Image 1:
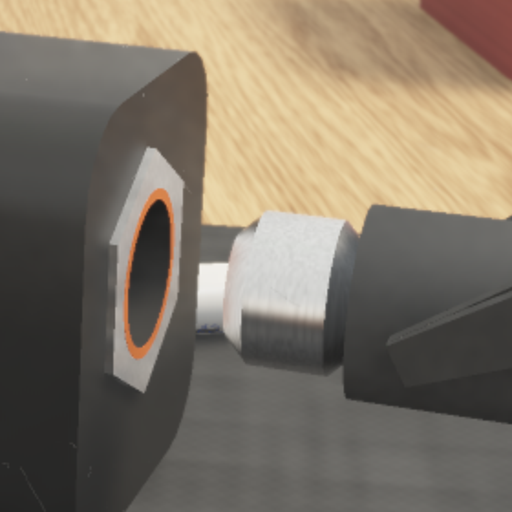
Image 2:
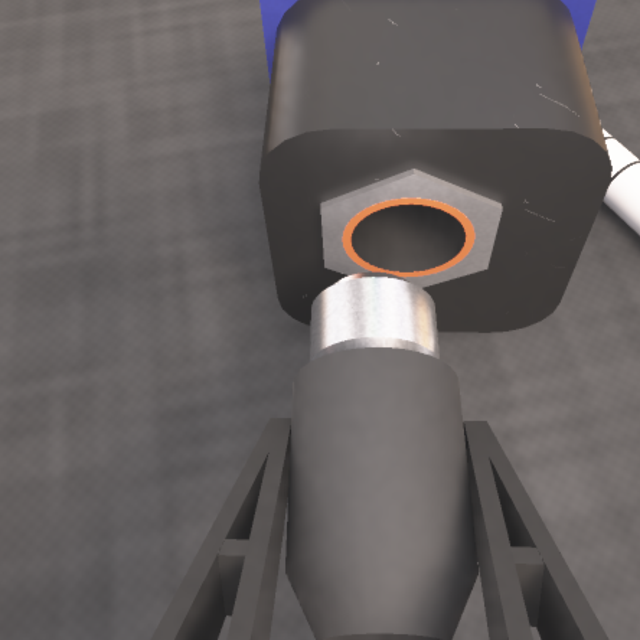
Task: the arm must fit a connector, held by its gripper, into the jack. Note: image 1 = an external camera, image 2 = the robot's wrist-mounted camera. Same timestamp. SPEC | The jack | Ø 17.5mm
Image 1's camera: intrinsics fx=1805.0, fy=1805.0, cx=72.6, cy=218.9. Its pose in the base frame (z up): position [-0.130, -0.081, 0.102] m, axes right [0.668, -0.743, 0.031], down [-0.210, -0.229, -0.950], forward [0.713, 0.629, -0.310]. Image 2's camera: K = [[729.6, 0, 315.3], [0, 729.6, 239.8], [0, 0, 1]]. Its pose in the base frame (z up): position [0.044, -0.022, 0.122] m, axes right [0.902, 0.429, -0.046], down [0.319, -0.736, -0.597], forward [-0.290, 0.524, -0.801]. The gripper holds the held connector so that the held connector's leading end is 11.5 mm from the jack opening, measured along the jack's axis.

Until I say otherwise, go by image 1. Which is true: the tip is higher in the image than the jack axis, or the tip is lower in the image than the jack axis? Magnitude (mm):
Higher, 0.2 mm
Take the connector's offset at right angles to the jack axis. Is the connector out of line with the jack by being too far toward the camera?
Yes
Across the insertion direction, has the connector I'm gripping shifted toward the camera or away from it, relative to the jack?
It has shifted toward the camera.
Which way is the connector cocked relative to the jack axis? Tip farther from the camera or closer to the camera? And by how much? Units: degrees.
Closer, 1°
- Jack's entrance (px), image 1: [149, 273]
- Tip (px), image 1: [235, 284]
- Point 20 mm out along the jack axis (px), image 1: [319, 298]
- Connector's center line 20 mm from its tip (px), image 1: [416, 309]
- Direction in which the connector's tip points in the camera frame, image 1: [-0.95, -0.12, 0.28]
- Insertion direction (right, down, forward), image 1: [-0.94, -0.13, 0.30]
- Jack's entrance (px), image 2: [408, 240]
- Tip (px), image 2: [372, 295]
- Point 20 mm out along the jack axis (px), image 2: [412, 357]
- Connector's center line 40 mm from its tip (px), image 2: [382, 606]
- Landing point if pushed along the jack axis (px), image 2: [372, 231]
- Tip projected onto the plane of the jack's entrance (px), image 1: [136, 270]
